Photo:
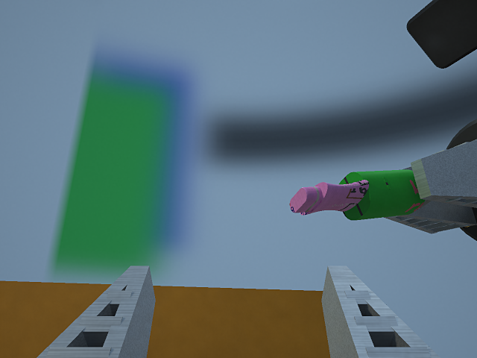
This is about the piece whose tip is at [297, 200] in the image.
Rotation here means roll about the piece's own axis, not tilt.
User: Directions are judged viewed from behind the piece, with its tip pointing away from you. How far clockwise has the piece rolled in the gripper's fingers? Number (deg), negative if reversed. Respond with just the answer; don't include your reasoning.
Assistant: 15.8
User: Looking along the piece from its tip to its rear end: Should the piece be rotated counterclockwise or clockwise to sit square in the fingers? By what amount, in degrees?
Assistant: 15.8 degrees clockwise
